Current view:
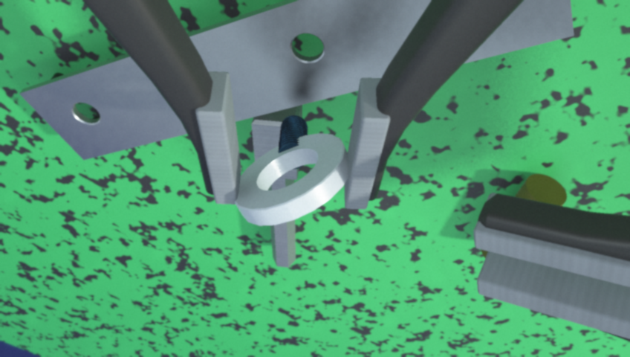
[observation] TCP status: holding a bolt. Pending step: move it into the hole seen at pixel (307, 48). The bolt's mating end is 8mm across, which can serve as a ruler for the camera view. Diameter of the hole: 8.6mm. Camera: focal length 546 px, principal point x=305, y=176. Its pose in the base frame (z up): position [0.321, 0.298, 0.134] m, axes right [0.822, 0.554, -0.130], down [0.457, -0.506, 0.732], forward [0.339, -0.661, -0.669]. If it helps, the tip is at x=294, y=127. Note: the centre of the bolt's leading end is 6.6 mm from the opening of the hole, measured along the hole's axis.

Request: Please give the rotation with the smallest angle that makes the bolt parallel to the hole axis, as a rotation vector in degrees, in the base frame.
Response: [18, 4, 0]
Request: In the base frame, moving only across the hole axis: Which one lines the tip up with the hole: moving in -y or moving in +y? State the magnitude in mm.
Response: +y, 20.1 mm
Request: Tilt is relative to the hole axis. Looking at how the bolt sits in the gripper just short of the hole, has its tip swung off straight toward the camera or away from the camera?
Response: Its tip has swung 18° away from the camera.
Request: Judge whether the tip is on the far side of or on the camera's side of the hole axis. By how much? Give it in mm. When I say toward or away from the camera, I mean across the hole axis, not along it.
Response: far side, 22.5 mm
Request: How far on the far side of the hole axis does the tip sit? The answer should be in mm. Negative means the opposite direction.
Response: 22.5
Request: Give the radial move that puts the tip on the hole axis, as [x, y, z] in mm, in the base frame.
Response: [-10.1, 20.1, 0.0]
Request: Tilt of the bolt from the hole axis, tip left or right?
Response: left
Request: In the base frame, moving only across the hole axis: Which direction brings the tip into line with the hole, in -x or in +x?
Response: -x
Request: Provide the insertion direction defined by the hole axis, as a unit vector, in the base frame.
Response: [0.00, 0.00, -1.00]
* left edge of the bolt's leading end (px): x=281, y=124
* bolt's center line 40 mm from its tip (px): x=289, y=205
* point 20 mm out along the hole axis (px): x=296, y=96
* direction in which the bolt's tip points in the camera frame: [0.01, -0.52, 0.86]
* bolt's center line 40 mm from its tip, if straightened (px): x=269, y=240
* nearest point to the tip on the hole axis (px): x=304, y=63
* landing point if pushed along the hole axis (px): x=297, y=112
